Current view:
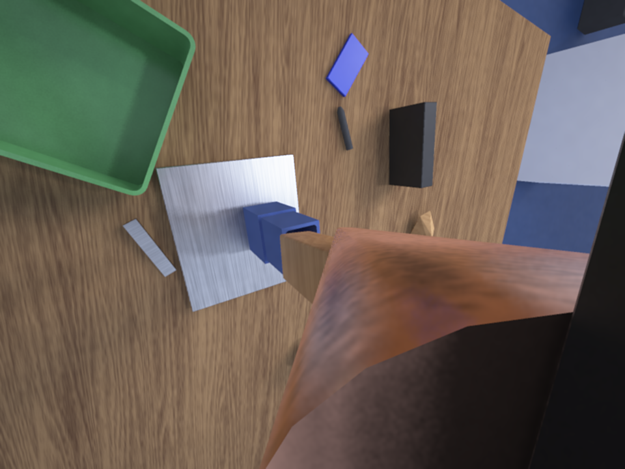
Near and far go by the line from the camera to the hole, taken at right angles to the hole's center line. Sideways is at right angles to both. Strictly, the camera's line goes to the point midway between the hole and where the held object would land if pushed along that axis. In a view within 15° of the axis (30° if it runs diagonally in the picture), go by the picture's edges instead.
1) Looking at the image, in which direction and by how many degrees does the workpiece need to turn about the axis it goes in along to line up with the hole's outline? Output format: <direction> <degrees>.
counterclockwise 6
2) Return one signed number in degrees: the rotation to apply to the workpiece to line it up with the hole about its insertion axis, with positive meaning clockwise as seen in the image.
-6
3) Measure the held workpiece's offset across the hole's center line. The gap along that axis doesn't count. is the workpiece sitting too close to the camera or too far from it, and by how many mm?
too close to the camera, 4.0 mm
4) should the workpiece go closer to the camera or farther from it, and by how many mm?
farther from the camera, 4.0 mm
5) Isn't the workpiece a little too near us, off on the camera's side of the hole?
Yes
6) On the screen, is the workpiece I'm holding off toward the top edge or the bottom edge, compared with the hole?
bottom
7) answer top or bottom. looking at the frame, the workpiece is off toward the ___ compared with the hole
bottom
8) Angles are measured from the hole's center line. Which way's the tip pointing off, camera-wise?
Away from the camera.
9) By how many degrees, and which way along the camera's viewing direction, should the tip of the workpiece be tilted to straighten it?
11° toward the camera
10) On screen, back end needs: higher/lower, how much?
Lower, 2°
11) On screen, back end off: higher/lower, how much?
Higher, 2°
